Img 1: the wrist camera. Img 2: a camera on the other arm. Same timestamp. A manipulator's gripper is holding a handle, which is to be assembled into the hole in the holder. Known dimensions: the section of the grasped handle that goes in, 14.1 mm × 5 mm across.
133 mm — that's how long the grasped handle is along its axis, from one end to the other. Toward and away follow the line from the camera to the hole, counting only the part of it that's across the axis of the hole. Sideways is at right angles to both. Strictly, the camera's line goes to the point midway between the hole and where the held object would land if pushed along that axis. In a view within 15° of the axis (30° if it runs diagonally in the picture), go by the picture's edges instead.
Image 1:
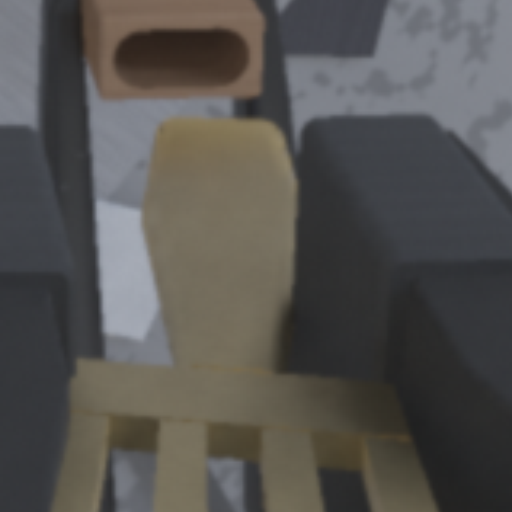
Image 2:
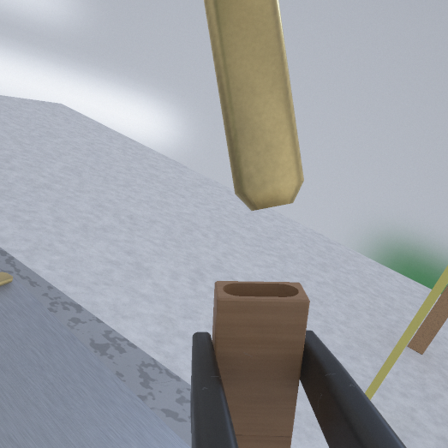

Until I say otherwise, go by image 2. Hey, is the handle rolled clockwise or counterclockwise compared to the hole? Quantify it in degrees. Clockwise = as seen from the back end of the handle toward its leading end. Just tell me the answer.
clockwise, 1°

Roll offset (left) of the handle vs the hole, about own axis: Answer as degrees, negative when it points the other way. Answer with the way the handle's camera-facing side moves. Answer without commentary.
+1

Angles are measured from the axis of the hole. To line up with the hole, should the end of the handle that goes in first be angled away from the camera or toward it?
away

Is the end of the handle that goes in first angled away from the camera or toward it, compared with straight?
toward

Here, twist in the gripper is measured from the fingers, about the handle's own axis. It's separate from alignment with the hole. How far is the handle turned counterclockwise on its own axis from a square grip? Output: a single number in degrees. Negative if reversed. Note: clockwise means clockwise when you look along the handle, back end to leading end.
-3

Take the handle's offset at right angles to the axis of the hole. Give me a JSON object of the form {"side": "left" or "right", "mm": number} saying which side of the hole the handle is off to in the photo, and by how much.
{"side": "right", "mm": 0.9}

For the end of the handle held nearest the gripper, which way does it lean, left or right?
left
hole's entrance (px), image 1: (181, 58)
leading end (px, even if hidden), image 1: (218, 135)
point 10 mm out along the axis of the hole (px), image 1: (197, 90)
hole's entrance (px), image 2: (260, 289)
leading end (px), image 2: (272, 207)
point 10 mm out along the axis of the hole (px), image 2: (264, 247)
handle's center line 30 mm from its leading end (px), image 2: (249, 54)
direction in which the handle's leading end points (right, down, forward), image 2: [0.18, 0.97, 0.15]
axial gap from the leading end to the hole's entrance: 19.1 mm
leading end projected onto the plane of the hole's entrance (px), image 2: (264, 292)
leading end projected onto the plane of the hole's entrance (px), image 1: (186, 70)
